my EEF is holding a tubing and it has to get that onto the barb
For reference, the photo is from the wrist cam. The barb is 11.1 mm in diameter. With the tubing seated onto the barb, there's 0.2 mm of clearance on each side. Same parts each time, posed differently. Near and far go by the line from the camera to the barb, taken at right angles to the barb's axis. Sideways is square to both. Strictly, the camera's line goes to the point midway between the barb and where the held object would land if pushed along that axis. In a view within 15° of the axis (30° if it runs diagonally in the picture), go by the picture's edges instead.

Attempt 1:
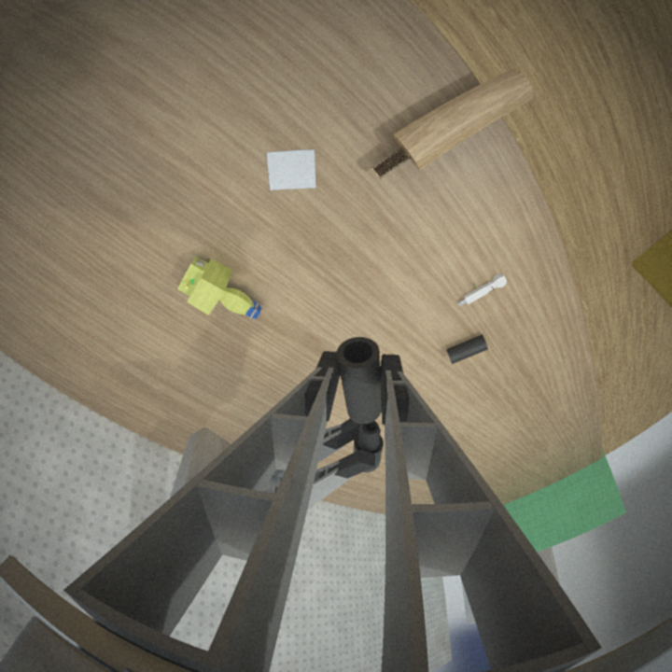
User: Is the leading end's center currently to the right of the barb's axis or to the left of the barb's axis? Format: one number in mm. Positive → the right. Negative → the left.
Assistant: -3.7
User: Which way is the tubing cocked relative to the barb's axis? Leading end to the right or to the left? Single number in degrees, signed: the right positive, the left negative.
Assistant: 5
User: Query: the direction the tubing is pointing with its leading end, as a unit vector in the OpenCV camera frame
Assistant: [0.13, 0.72, 0.68]
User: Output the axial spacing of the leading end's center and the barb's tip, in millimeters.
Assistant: 10.8

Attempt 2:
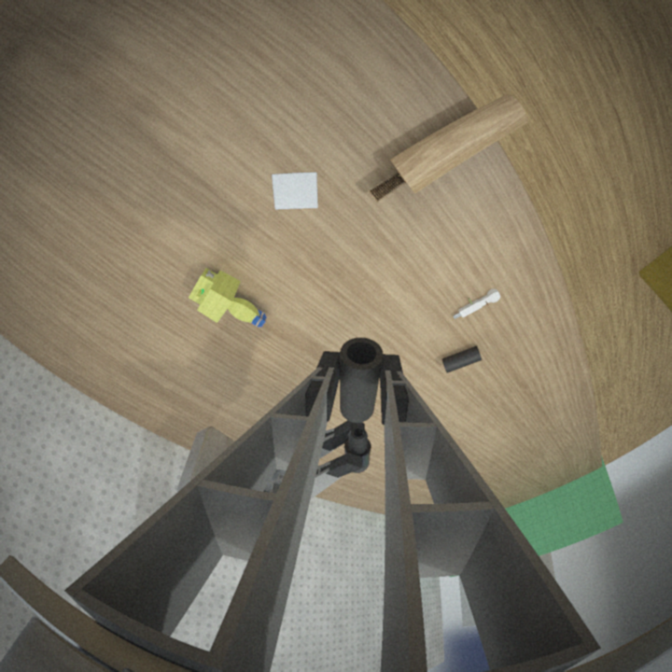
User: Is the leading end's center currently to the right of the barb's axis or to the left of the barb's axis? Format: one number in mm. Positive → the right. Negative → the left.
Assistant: -1.2
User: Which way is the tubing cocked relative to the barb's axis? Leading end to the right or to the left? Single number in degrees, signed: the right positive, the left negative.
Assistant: -2
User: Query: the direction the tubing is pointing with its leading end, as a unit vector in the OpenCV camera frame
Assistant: [0.01, 0.70, 0.71]
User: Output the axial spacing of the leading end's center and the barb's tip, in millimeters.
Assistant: 28.6

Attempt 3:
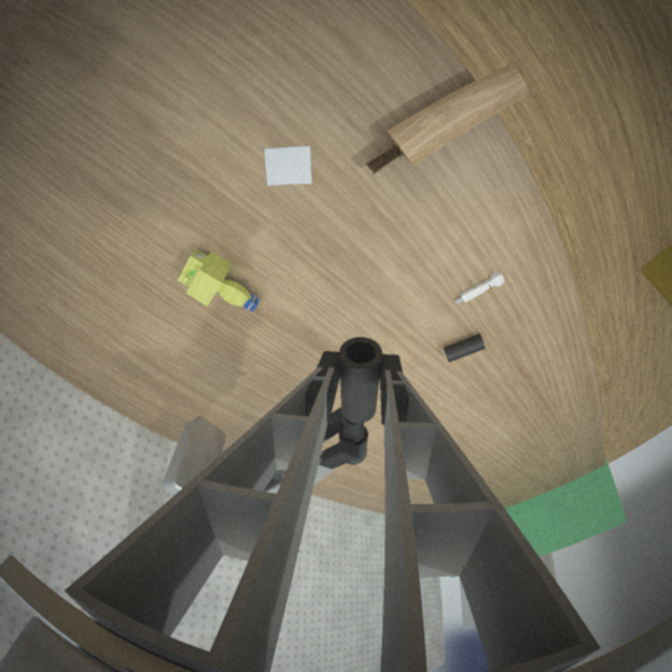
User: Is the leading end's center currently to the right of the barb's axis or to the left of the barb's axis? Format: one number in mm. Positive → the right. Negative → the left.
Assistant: 2.3
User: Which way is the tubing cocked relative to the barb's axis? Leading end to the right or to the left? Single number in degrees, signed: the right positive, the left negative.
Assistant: 0
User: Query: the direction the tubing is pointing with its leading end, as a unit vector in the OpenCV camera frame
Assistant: [0.04, 0.71, 0.70]
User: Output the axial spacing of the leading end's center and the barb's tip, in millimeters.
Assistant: 9.3

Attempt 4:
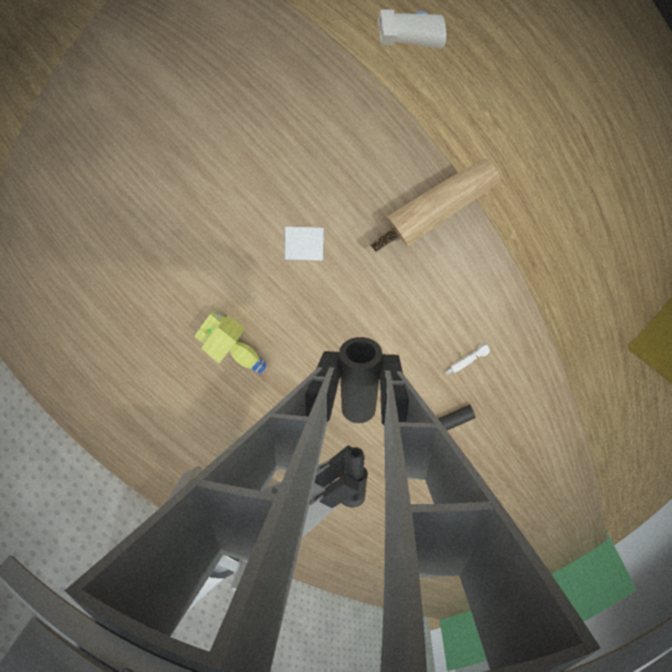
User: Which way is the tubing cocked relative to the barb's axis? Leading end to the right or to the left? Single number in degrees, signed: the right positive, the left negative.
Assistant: 1
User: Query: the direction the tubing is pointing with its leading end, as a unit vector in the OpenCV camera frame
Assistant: [0.04, 0.71, 0.70]
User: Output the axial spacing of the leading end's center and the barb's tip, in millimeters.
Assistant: 32.2

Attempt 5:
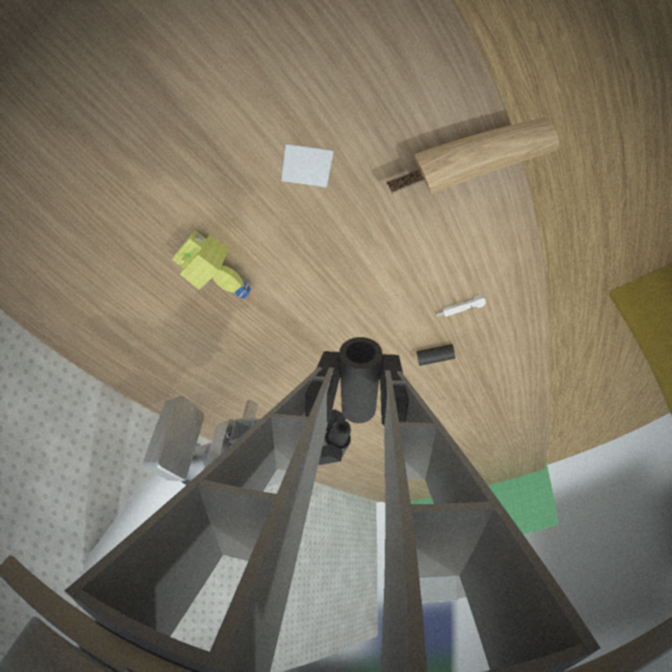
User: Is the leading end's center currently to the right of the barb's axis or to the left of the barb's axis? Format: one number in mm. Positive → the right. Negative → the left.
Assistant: 3.4
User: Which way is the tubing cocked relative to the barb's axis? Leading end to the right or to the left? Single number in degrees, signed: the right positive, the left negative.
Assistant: 12
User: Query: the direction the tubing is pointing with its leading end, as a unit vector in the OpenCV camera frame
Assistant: [0.04, 0.71, 0.70]
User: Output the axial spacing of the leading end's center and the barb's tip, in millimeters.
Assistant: 29.9

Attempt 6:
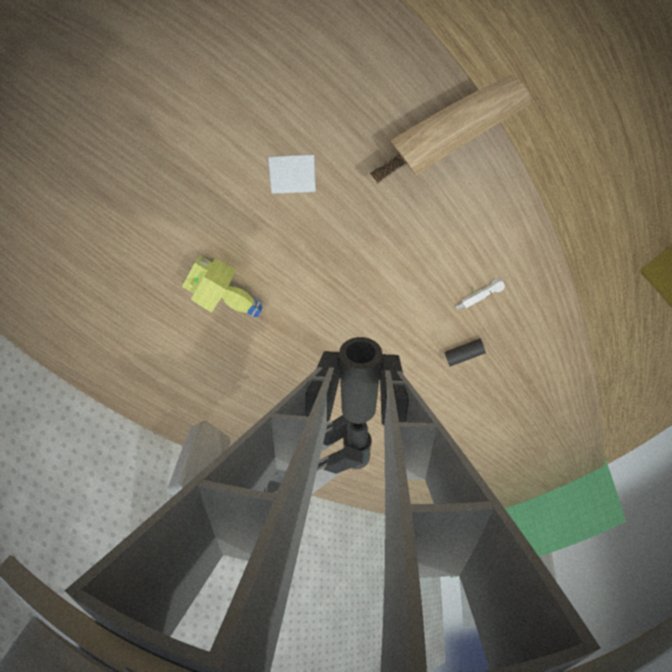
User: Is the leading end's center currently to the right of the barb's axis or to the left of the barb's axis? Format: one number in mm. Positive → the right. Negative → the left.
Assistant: 0.0
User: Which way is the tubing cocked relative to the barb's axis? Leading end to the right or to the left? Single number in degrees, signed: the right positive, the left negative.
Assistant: 0
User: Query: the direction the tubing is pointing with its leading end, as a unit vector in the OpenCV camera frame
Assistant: [0.04, 0.71, 0.70]
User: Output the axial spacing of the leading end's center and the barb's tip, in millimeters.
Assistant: 15.4

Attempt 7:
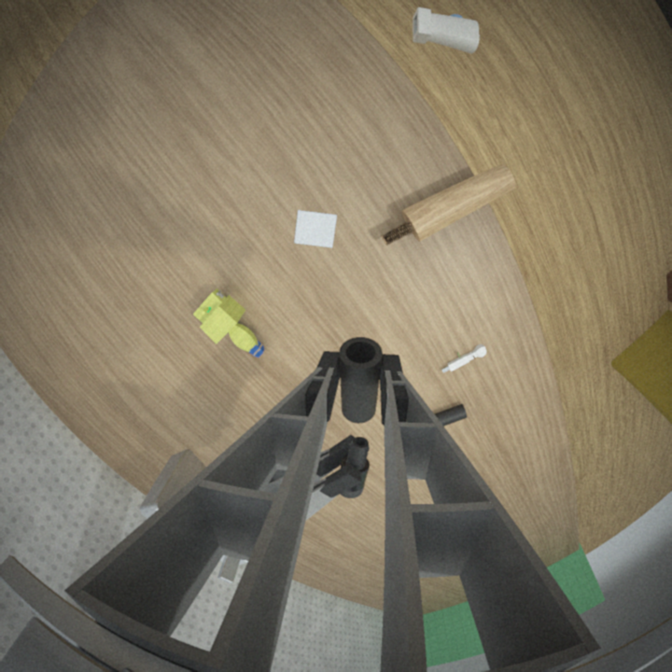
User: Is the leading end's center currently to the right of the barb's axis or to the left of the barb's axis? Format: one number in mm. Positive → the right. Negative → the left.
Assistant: -4.5
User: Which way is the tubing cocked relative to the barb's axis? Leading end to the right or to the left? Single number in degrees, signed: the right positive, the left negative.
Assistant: 4
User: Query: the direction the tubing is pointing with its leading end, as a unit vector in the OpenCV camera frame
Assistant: [0.04, 0.71, 0.70]
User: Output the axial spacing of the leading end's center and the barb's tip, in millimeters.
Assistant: 26.1

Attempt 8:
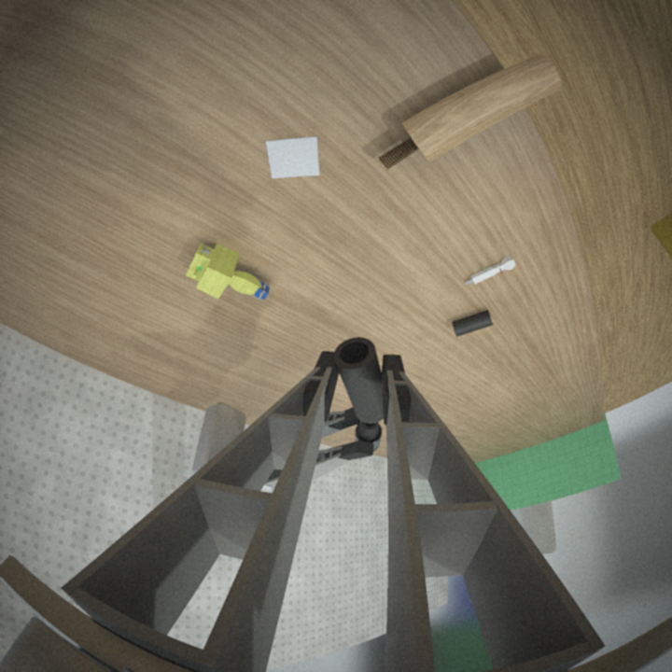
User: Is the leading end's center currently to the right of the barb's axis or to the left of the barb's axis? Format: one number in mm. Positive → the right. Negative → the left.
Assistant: 0.7
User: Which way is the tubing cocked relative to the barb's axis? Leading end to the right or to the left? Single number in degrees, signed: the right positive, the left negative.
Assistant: 13
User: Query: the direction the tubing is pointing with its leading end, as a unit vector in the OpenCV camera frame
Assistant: [0.26, 0.71, 0.66]
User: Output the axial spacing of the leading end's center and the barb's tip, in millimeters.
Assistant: 26.6
